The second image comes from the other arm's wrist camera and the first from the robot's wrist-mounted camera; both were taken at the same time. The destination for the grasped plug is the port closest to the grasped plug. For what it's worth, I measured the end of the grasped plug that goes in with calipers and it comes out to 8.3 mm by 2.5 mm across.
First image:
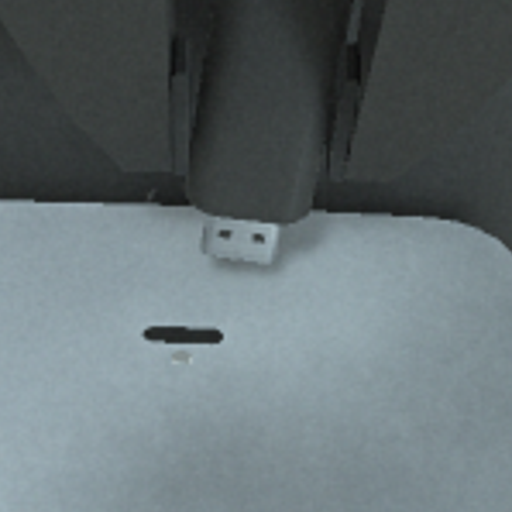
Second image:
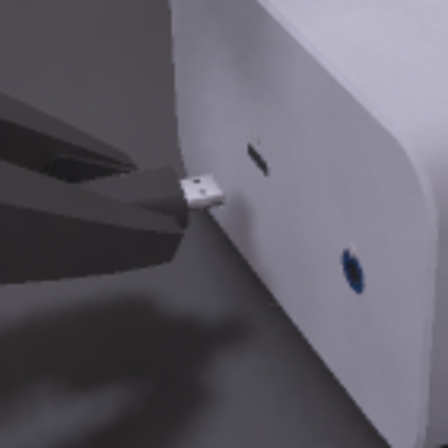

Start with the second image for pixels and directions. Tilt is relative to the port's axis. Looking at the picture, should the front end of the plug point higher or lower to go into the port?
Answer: higher

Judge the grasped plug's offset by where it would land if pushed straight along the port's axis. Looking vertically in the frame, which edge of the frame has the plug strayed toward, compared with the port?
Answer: The bottom edge

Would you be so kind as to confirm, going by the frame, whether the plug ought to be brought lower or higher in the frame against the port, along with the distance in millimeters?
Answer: Higher, 3.1 mm

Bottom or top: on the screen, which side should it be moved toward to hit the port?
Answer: top

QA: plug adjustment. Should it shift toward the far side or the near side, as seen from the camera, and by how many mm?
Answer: Near side, 9.1 mm

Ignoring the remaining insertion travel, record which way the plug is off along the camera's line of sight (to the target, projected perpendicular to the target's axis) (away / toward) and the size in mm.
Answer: Away, 9.1 mm

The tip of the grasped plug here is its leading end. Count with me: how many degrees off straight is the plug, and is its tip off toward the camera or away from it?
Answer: 5.3 degrees, toward the camera.

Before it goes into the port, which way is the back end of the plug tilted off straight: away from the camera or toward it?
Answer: The back end is tilted 5.3° away from the camera.

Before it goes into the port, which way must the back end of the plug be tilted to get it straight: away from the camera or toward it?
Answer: The back end must be tilted 5.3° toward the camera.
